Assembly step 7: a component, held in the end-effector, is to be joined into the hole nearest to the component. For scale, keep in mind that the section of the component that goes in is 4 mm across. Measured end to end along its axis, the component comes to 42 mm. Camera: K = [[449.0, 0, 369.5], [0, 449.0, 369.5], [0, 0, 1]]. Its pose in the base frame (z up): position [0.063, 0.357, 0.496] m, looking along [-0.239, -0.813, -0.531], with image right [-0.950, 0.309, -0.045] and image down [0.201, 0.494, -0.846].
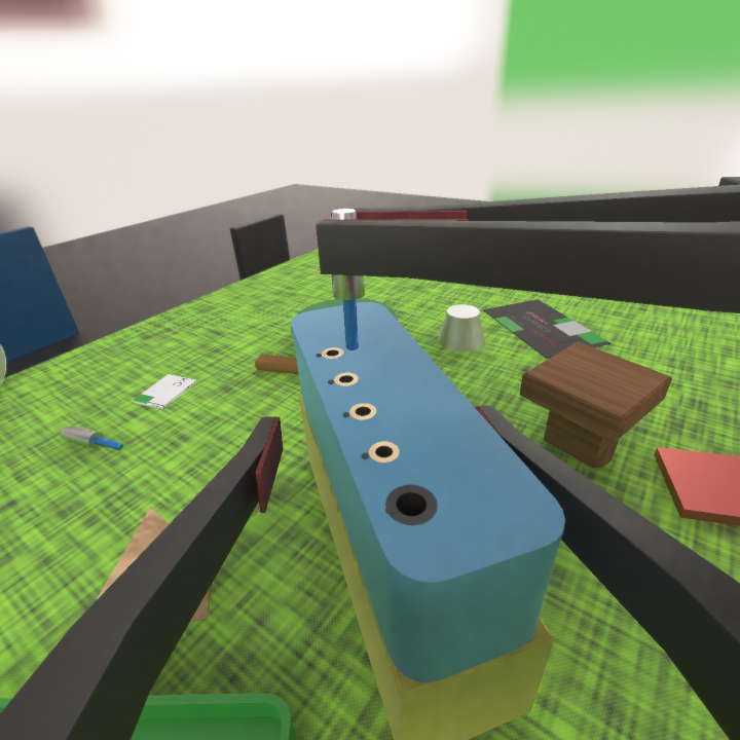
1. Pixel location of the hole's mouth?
x=346, y=379
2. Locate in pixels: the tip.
x=352, y=348
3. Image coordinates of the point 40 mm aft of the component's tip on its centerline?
x=344, y=217
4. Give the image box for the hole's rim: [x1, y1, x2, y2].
[339, 375, 353, 383]
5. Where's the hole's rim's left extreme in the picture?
x=339, y=379
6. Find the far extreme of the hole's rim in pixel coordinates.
x=346, y=375
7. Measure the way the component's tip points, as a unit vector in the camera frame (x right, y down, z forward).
[0.04, 0.87, 0.49]
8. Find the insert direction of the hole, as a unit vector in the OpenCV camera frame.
[0.05, 0.85, 0.53]
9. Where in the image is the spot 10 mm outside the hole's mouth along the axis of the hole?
x=343, y=352
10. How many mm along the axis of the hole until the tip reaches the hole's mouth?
10 mm
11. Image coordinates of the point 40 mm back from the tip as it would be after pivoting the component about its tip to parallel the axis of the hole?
x=342, y=219
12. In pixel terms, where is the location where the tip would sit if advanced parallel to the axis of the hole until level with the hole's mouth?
x=354, y=374
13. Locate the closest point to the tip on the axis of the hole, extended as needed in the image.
x=343, y=353
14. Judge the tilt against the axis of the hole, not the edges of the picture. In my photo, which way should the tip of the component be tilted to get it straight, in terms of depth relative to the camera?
Away from the camera
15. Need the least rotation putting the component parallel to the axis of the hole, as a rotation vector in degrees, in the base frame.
[-2, 1, 0]
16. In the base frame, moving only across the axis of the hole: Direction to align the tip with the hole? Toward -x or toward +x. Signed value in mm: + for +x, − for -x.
3
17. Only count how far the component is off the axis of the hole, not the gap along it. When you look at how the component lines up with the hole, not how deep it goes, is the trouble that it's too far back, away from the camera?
Yes
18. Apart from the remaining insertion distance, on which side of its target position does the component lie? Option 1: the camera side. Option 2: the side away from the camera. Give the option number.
2
